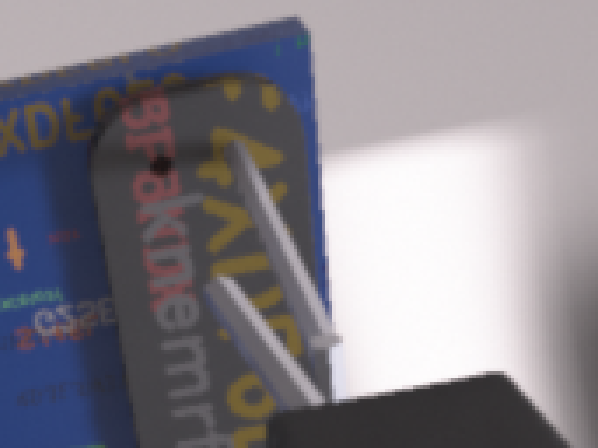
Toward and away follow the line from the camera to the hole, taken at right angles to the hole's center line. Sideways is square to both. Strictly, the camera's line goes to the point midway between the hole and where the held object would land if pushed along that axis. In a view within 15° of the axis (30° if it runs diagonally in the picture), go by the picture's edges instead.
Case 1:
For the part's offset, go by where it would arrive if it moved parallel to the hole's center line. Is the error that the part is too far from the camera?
No
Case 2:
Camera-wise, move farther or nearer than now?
Farther
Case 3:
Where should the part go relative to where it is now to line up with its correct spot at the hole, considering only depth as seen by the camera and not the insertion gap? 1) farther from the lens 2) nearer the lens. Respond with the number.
1
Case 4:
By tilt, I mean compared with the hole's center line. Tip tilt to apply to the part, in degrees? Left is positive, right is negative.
-8°
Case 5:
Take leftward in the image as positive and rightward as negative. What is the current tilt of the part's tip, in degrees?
8°
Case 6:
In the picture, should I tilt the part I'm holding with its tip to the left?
No
